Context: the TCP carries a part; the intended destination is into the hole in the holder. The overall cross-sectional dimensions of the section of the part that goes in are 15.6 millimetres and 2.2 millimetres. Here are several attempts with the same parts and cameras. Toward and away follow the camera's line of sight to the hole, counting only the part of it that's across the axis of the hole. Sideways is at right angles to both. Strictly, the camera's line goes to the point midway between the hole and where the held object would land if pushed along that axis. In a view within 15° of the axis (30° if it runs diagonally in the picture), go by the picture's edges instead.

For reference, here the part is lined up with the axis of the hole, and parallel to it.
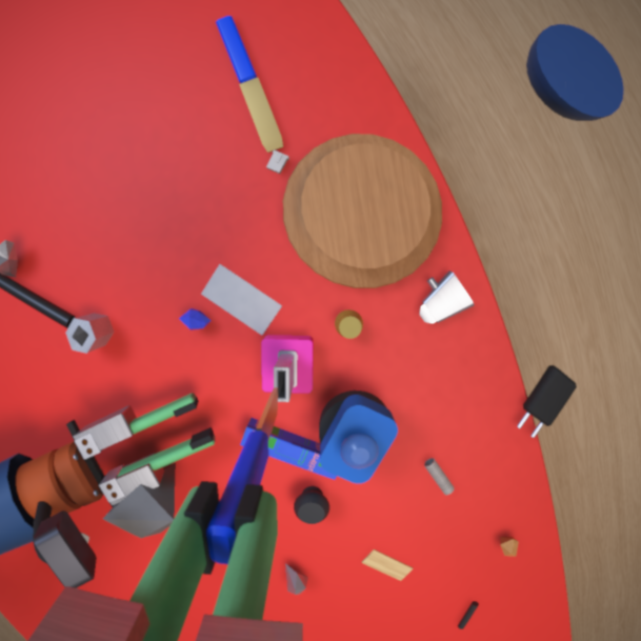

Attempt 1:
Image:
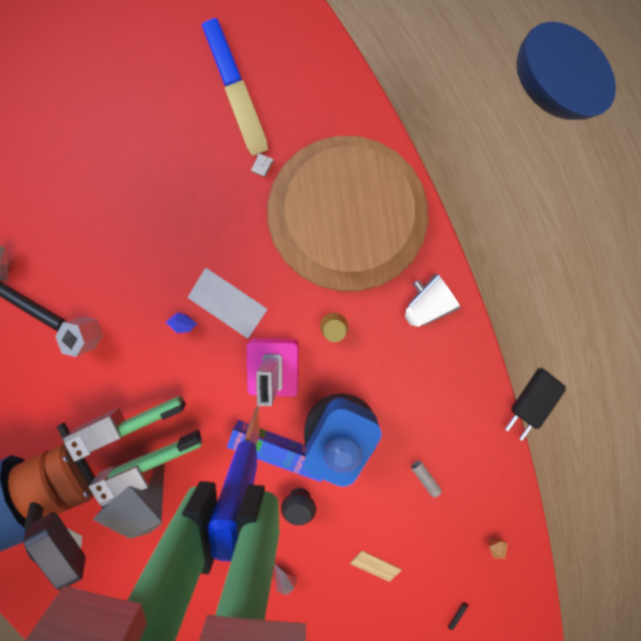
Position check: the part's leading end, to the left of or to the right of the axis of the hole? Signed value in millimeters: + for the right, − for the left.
4
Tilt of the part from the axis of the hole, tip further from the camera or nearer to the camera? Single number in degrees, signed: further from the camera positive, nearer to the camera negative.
8
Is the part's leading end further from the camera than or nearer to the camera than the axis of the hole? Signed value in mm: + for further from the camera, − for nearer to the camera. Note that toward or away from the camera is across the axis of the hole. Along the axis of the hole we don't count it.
8
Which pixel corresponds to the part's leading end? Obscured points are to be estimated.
(258,416)

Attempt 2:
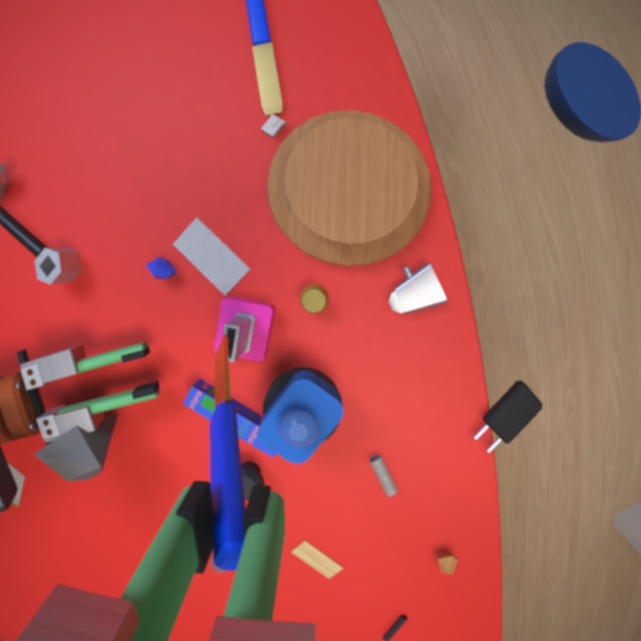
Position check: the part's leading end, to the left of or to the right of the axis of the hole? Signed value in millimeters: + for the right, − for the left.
2
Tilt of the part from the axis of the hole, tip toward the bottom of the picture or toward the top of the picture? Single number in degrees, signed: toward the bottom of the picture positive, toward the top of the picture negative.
-17
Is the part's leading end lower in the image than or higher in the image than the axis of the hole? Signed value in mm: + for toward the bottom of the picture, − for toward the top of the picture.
-5
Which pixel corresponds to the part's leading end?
(220,343)

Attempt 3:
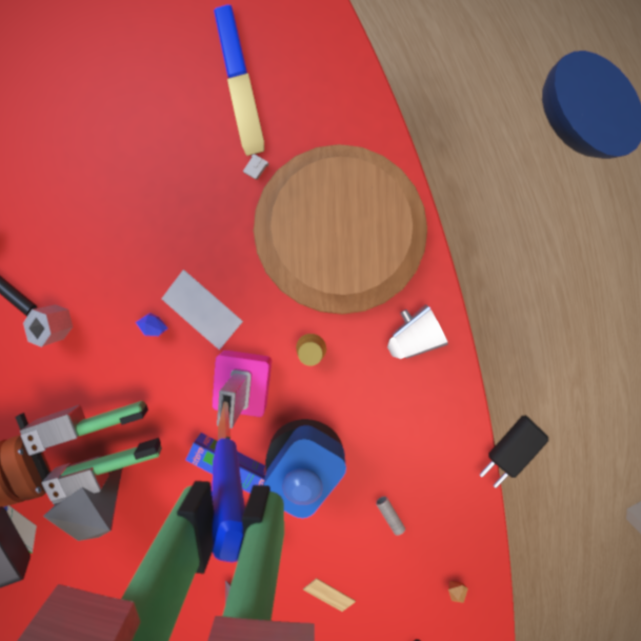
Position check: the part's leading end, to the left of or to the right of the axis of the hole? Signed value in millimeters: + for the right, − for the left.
-1
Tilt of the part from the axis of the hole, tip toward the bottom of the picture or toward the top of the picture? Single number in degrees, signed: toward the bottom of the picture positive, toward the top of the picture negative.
4
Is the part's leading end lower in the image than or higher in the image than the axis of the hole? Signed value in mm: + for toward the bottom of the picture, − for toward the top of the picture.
-1
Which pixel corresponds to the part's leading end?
(222,411)

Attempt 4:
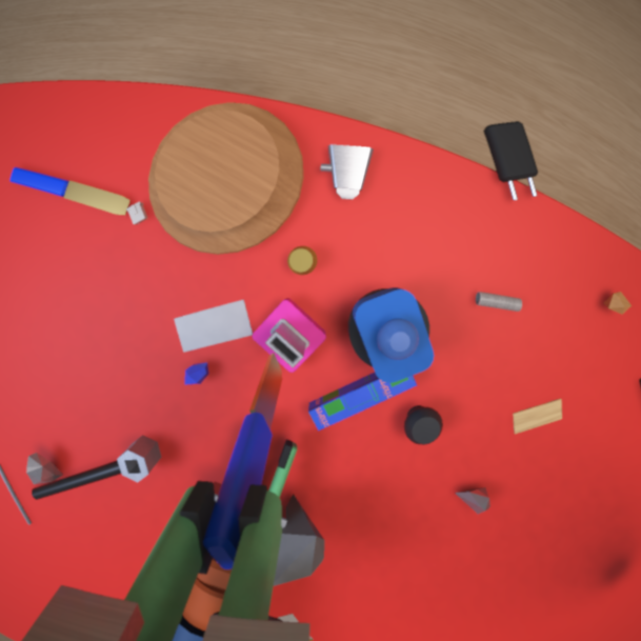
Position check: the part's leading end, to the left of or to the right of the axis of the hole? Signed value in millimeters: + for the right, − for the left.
-2
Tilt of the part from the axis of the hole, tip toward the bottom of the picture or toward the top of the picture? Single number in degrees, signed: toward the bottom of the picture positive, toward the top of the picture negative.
-10
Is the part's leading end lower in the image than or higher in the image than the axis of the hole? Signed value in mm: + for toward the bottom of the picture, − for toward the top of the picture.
3
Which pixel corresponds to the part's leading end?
(277,362)

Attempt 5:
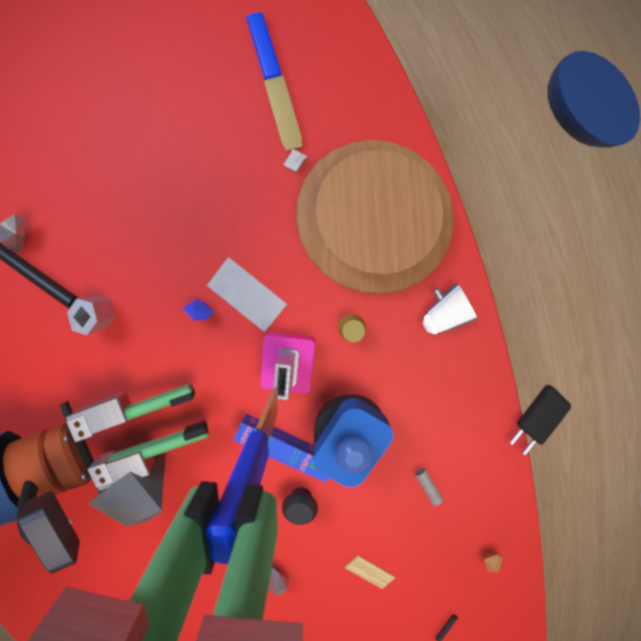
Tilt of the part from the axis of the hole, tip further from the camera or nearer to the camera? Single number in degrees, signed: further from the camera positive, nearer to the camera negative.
-1
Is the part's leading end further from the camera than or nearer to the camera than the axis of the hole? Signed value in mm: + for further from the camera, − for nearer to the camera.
2
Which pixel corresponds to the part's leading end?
(276,397)

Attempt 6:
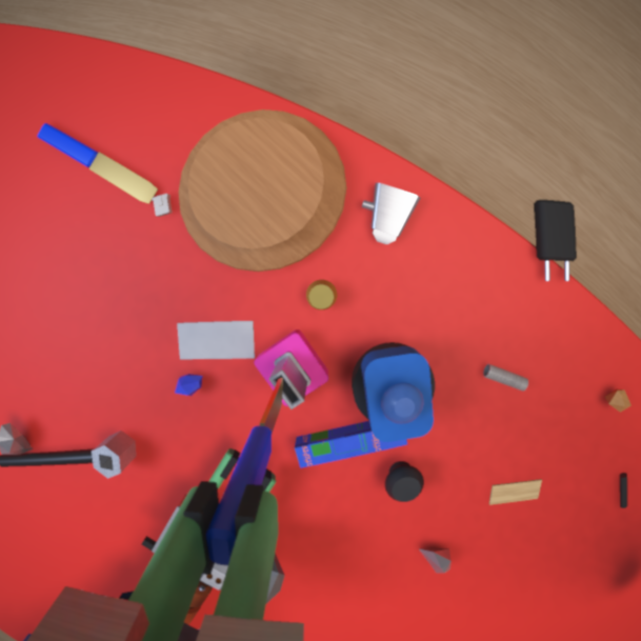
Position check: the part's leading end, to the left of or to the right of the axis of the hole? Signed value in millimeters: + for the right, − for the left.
-3
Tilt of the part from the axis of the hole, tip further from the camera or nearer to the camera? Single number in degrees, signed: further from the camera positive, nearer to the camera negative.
-3
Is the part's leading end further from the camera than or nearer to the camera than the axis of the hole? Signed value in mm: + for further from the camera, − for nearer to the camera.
-2
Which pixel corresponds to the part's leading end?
(281,387)
